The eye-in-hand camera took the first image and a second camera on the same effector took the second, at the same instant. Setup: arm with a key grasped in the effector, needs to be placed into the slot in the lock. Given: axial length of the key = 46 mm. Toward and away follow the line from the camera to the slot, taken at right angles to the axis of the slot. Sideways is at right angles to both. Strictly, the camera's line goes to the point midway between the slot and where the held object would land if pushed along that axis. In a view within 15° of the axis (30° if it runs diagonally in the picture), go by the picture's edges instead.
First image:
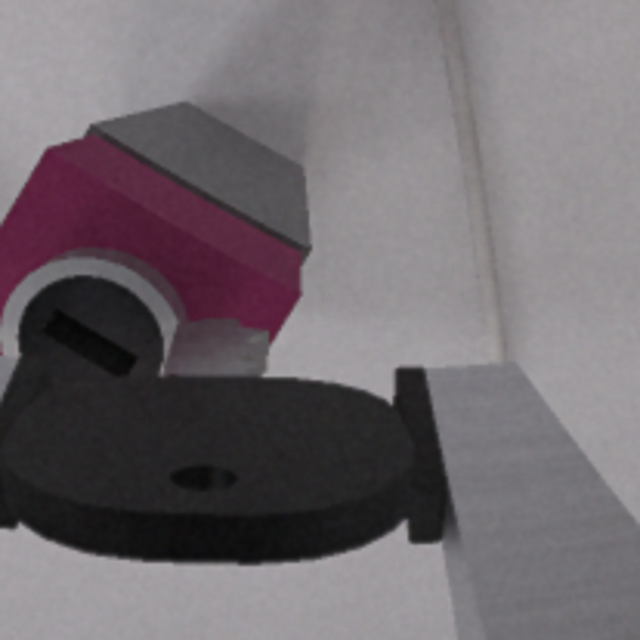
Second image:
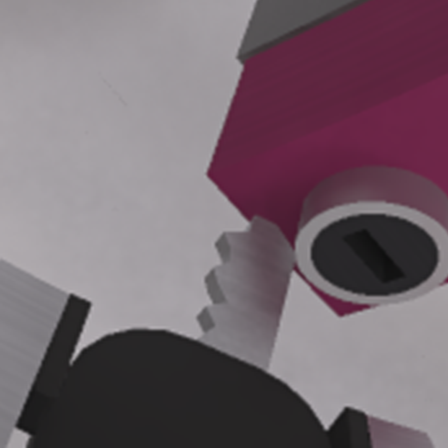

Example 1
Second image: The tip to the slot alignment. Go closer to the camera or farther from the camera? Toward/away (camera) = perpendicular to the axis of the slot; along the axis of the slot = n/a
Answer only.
farther
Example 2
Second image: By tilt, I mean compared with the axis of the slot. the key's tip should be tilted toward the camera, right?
yes
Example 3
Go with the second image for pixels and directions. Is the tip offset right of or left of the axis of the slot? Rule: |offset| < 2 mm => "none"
left
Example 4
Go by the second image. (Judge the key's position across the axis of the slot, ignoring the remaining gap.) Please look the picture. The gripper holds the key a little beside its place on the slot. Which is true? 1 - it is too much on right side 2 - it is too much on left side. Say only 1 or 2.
2
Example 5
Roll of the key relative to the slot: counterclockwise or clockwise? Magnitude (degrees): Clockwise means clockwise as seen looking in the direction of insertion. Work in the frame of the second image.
29.6° counterclockwise
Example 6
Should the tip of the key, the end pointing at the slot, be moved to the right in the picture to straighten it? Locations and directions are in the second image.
No
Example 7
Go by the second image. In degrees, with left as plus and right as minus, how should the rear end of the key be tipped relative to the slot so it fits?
-1.5°
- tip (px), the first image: (224, 329)
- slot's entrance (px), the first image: (90, 344)
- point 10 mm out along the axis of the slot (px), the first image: (68, 371)
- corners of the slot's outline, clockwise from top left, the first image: (56, 307), (139, 357), (124, 381), (41, 331)
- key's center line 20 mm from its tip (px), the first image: (217, 394)
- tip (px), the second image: (261, 225)
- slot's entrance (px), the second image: (374, 256)
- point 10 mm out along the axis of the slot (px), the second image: (368, 322)
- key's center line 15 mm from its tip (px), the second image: (232, 322)
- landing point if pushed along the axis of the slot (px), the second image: (261, 224)
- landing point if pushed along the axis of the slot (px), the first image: (225, 329)
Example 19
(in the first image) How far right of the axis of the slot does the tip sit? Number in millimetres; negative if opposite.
+10.9
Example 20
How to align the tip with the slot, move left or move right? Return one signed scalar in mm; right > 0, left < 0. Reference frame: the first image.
-10.9
